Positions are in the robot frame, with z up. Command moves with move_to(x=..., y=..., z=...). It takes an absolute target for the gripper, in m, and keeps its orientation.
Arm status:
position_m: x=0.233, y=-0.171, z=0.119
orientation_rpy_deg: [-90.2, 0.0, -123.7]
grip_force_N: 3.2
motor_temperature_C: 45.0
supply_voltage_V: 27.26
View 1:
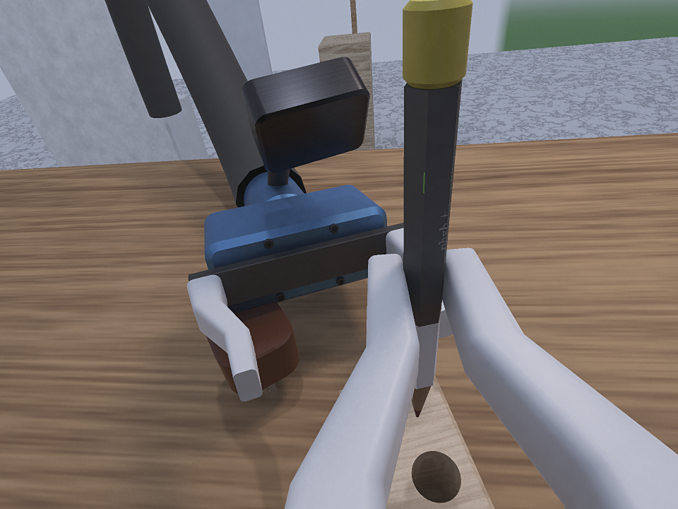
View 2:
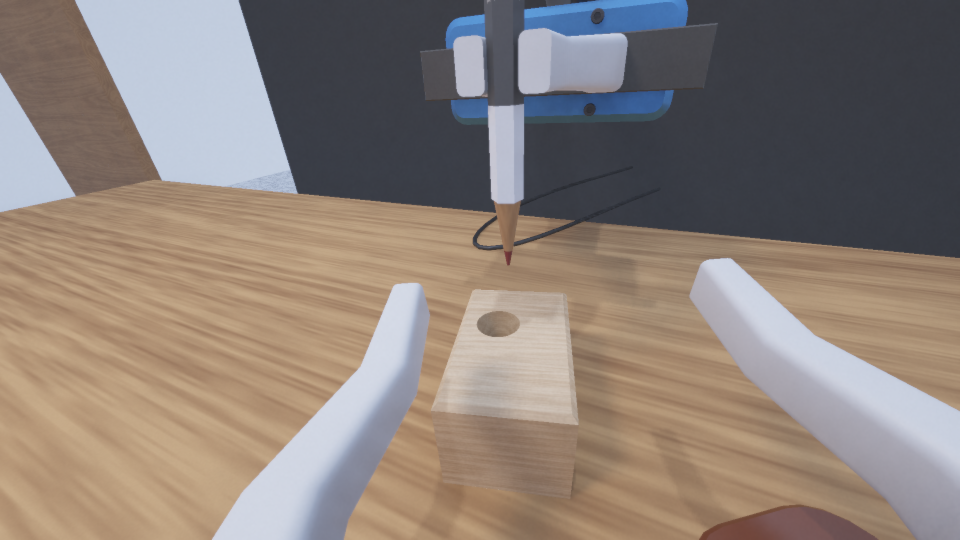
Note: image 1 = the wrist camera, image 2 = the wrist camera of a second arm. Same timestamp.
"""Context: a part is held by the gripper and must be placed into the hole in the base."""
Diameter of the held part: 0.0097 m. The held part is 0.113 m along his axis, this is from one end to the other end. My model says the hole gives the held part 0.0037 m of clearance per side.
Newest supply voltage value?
27.26 V

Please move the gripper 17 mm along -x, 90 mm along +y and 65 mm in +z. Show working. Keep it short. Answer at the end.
Now at x=0.233, y=-0.171, z=0.119
Move by x=-0.017, y=0.090, z=0.065
x: 0.233 - 0.017 = 0.216
y: -0.171 + 0.090 = -0.081
z: 0.119 + 0.065 = 0.184
So: move_to(x=0.216, y=-0.081, z=0.184)
